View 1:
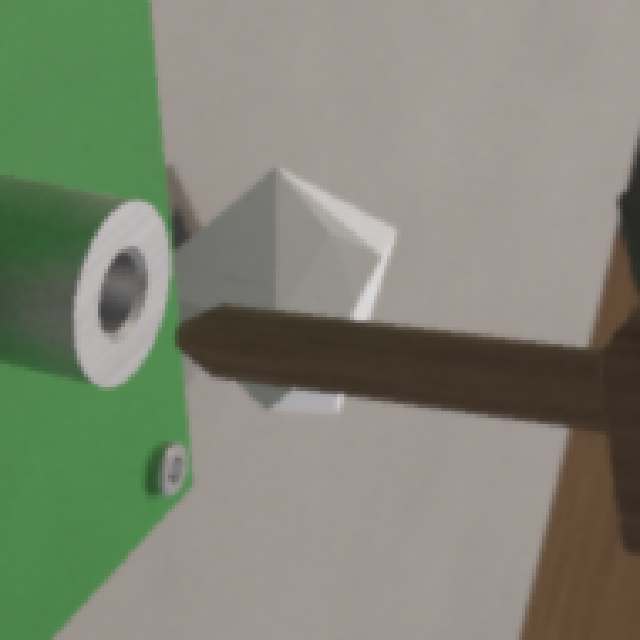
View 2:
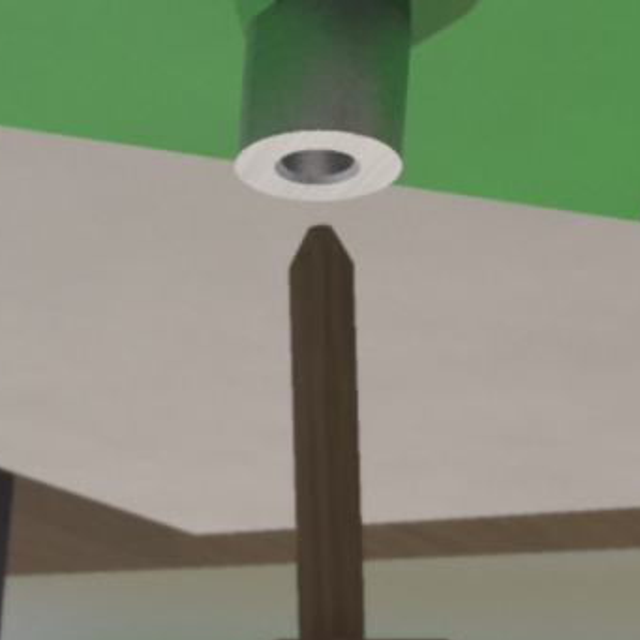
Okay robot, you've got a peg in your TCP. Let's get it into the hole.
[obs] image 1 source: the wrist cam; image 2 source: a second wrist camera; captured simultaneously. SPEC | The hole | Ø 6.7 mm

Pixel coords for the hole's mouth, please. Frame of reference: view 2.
(317, 167)
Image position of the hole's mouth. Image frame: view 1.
(123, 294)
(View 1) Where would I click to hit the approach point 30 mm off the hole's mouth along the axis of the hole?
(471, 370)
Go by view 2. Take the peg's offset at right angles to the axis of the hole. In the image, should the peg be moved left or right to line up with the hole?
Left
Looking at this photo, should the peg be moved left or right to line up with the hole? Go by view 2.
It should be moved left.
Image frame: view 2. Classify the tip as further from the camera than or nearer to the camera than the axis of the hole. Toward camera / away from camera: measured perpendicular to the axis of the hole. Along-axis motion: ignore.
nearer
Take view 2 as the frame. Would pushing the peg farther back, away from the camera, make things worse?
No
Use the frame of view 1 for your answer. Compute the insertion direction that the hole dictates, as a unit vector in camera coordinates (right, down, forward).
[-0.83, -0.14, 0.53]
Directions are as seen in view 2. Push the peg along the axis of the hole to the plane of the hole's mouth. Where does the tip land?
(325, 152)
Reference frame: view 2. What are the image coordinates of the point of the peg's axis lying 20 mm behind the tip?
(326, 447)
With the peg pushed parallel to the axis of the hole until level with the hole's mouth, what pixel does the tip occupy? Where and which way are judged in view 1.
(103, 318)
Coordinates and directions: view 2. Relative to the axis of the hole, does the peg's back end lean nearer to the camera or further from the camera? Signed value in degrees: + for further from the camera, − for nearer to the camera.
1
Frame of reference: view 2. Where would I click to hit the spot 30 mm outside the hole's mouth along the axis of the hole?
(292, 485)
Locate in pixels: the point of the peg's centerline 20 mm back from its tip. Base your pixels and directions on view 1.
(413, 366)
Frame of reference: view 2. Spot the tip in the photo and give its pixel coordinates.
(319, 228)
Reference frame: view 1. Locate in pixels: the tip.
(181, 335)
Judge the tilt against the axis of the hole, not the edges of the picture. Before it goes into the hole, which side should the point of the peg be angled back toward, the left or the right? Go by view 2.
It should be angled back toward the right.
